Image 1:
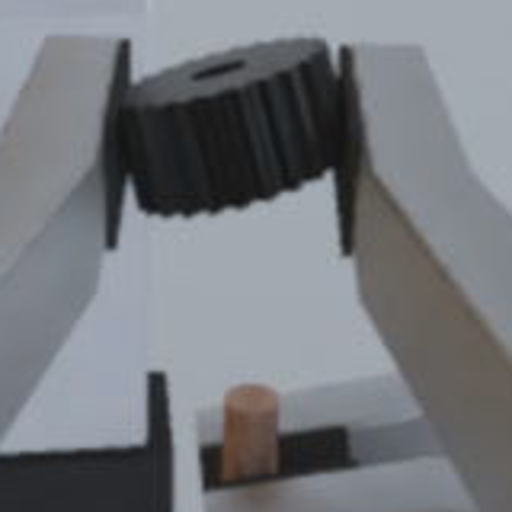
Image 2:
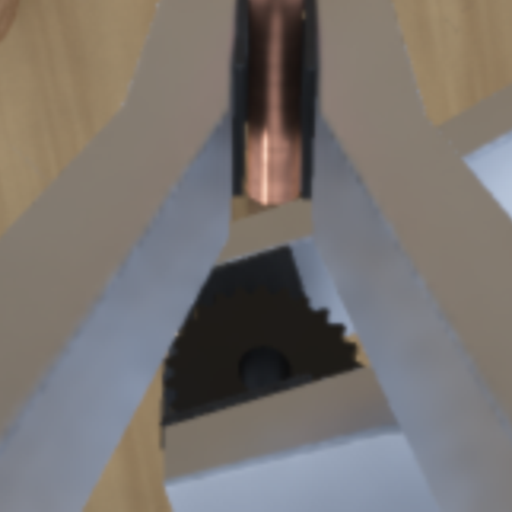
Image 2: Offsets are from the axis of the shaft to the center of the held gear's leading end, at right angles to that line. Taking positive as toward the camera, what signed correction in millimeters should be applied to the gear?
+1 mm

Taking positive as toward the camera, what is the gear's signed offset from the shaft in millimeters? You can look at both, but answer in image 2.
-1 mm

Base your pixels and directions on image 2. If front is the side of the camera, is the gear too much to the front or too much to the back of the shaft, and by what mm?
Too much to the back, 1 mm.

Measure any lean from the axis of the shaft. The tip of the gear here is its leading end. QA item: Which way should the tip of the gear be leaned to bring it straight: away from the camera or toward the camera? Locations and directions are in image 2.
The tip should be leaned 16.2° away from the camera.

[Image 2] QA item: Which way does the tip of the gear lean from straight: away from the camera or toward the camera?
The tip leans 16.2° toward the camera.

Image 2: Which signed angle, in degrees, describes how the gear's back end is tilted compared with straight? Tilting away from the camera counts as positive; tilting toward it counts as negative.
+16.2°

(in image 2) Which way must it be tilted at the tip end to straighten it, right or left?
left

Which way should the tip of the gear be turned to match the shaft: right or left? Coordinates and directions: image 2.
Left

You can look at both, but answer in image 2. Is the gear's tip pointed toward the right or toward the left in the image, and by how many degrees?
Toward the right, 4.3°

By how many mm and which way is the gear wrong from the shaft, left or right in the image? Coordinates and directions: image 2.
1 mm left
